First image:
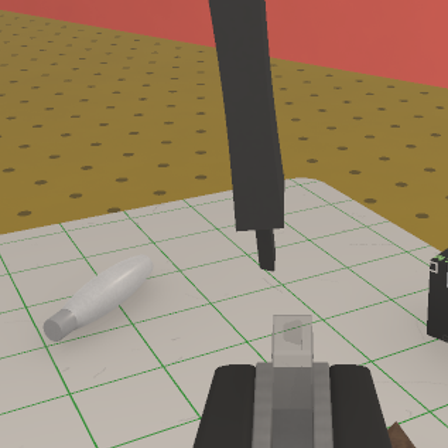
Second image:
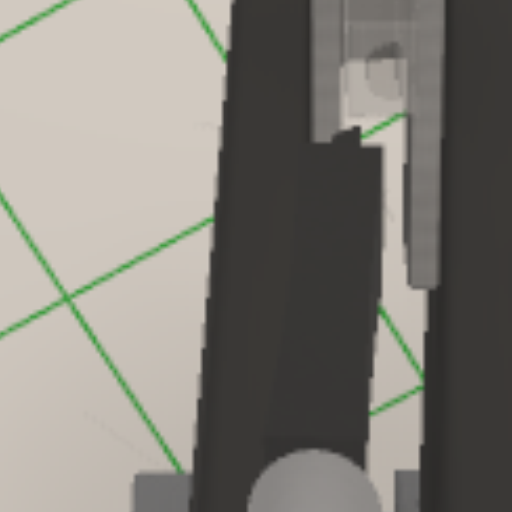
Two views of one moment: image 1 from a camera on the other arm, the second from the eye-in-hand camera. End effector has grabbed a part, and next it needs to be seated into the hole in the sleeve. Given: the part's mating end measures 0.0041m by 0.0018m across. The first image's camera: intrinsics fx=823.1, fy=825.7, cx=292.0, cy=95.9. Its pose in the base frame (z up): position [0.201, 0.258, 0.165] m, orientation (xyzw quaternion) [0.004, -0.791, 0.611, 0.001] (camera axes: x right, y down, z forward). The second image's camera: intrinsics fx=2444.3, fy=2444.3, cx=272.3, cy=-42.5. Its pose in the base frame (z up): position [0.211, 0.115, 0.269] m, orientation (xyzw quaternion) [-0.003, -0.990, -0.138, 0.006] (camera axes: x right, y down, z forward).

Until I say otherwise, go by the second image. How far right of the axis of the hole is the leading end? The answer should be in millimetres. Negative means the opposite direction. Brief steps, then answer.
Leading end at [346, 152], hole at [383, 72]
Gap along the axis ≈ 10.5 mm
Pushed straight in, it lands at [340, 75]
Its miss has a component of 43.0 px left
Scale that way ≈ 14.71 px/mm
Offset = 43.0 / 14.71 = 2.9 mm
=> -2.9

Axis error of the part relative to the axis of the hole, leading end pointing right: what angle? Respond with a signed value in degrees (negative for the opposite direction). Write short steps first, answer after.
Leading end at [346, 152]
30 mm back along its center line: [322, 434]
If it were straight, that would be at [367, 433]
The difference has a component of 44.4 px left
At about 18.84 px/mm, that's 44.4 / 18.84 = 2.4 mm
Its tail end leans asin(2.4 / 30) = 5° that way, so its leading end points right
=> 5
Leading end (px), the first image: [267, 261]
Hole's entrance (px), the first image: [292, 331]
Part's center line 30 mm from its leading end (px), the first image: [240, 17]
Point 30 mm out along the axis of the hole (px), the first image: [292, 108]
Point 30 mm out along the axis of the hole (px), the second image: [410, 318]
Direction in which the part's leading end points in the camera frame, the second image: [0.07, -0.43, 0.90]
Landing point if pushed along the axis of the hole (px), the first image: [268, 333]
